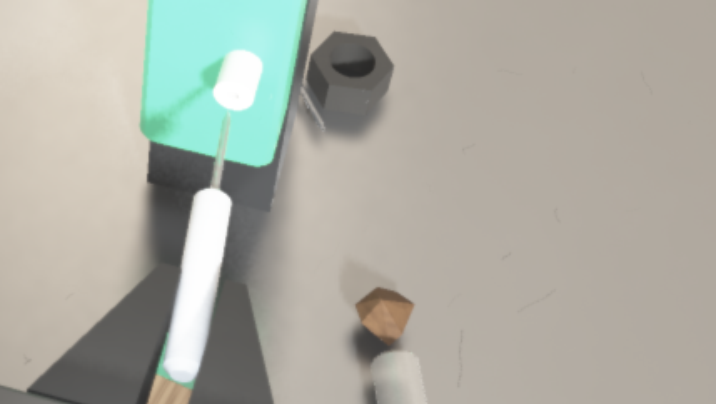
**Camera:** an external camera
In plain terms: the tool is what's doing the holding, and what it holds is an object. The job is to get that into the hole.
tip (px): x=228, y=111
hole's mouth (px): x=232, y=96
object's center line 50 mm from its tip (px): x=201, y=264
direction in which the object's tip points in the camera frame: [0.16, -0.76, 0.63]
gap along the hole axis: 6.0 mm
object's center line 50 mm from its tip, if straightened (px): x=182, y=260
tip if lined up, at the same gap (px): x=227, y=112
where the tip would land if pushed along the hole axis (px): x=233, y=94
